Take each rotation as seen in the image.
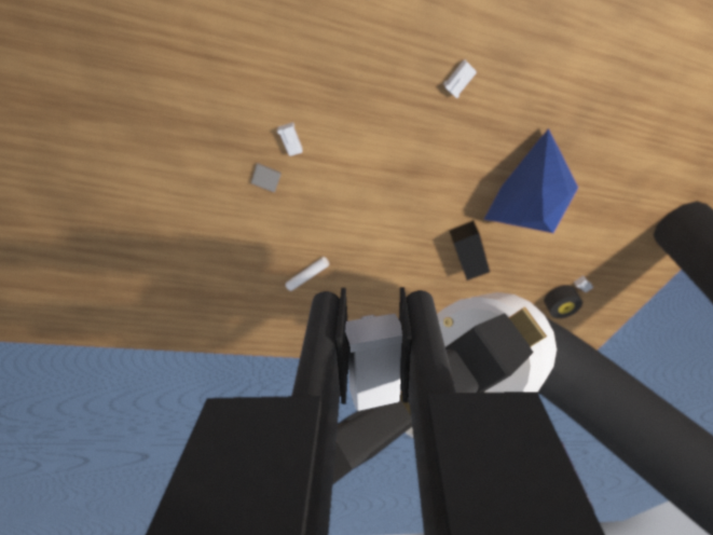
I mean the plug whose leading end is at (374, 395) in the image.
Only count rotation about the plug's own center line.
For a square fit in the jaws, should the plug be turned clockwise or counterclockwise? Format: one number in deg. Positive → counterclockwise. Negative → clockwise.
-15.4
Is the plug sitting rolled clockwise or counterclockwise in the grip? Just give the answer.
counterclockwise
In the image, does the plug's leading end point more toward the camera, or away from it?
away
